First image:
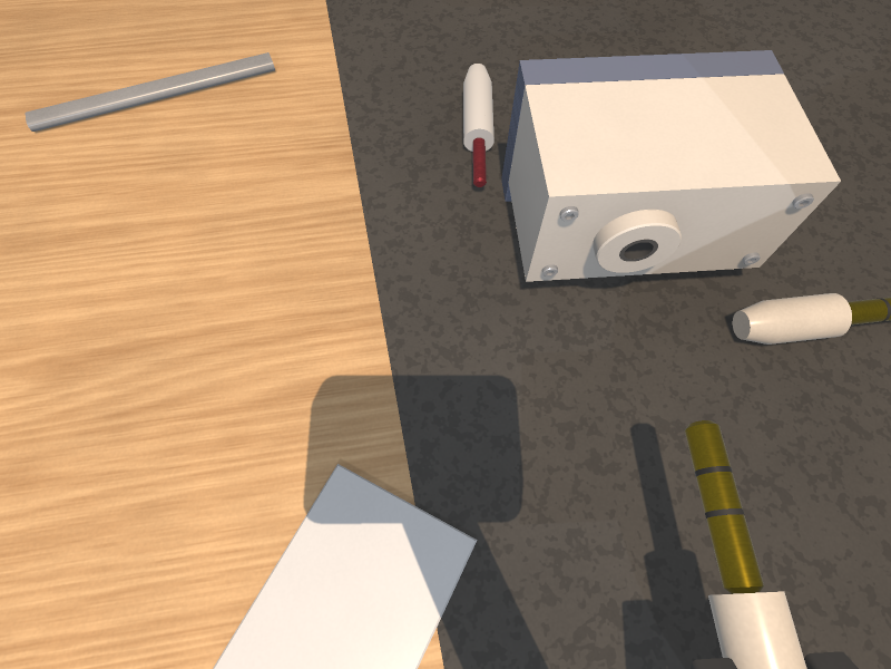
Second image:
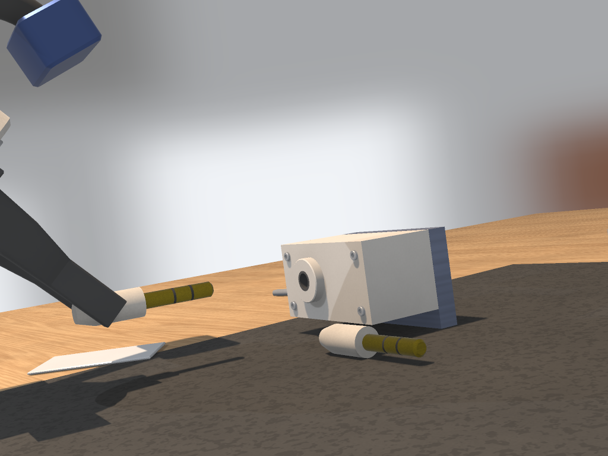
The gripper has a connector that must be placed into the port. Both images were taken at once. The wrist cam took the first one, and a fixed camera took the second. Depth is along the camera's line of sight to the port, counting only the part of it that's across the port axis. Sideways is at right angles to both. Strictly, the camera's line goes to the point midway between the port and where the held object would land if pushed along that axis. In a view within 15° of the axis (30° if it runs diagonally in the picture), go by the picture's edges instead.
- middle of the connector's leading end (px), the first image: [700, 423]
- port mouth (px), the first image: [638, 250]
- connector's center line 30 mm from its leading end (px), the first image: [745, 593]
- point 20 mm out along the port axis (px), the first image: [660, 324]
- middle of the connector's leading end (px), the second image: [211, 288]
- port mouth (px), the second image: [303, 281]
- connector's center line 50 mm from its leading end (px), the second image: [90, 311]
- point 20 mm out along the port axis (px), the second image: [264, 288]
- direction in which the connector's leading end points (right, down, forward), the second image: [0.87, -0.14, 0.48]
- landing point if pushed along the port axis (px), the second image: [302, 271]
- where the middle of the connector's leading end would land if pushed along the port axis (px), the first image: [645, 240]
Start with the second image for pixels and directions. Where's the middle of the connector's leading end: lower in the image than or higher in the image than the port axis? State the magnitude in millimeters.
higher, 4.2 mm
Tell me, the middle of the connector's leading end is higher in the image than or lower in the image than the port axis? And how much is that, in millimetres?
higher, 4.2 mm
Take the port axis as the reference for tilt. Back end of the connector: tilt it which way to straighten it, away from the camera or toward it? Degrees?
Toward the camera, 2°
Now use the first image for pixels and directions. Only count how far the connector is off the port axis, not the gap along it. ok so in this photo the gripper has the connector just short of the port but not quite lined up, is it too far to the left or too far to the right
too far to the right
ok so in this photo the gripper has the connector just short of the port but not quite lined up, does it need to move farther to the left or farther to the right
farther to the left
